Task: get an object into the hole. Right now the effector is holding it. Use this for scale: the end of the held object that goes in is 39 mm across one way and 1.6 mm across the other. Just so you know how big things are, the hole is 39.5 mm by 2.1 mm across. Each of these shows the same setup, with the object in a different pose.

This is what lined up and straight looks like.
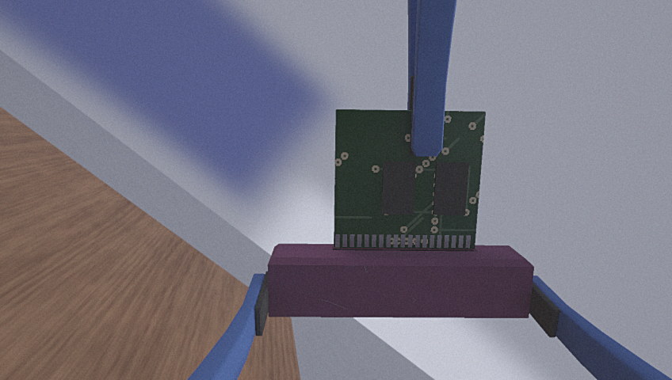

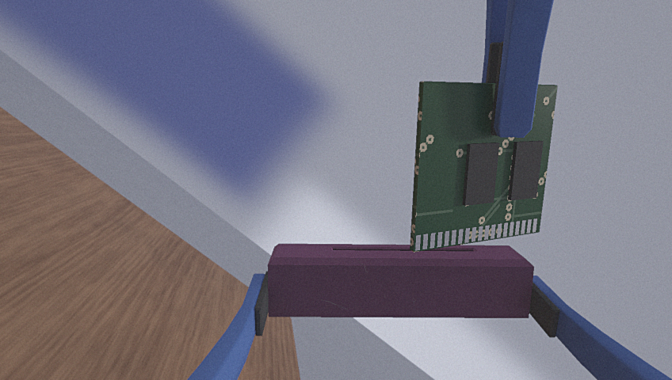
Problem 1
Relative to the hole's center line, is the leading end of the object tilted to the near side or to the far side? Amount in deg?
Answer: far side, 1.5°
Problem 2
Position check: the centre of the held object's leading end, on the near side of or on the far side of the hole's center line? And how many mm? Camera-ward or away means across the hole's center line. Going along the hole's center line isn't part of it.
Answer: near side, 8.9 mm
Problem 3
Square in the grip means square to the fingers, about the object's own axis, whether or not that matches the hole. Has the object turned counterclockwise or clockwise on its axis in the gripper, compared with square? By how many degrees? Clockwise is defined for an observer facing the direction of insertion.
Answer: counterclockwise, 23.1°
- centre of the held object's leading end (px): (478, 240)
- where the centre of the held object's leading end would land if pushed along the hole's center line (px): (476, 267)

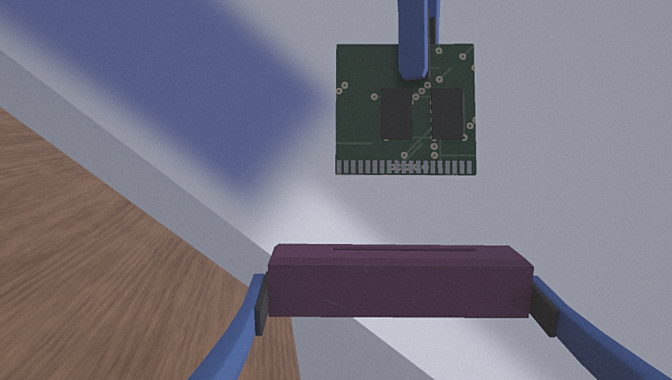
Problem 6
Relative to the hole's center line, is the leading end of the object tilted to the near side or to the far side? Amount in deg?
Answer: near side, 16.0°
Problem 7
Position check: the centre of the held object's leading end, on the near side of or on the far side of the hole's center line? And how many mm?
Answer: far side, 4.4 mm
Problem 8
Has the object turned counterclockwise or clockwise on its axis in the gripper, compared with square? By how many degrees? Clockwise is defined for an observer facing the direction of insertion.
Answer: counterclockwise, 27.1°
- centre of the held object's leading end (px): (405, 175)
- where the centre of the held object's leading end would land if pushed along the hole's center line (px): (402, 243)

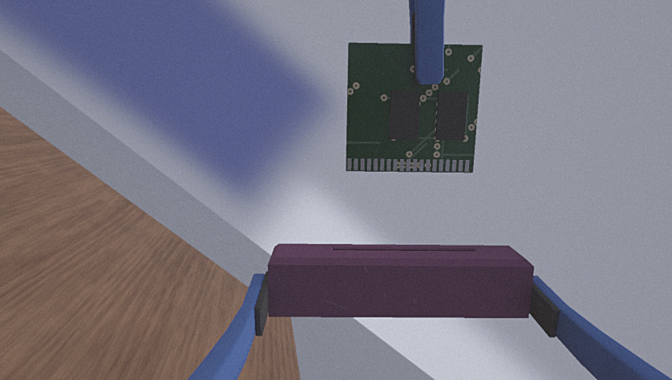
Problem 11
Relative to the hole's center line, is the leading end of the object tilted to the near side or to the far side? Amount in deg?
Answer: 0.0°
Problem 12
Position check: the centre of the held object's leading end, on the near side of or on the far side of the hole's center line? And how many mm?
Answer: far side, 17.3 mm
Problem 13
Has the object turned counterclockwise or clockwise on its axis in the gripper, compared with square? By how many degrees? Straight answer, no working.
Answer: 0.0°
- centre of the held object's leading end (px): (409, 171)
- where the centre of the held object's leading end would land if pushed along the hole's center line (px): (406, 231)
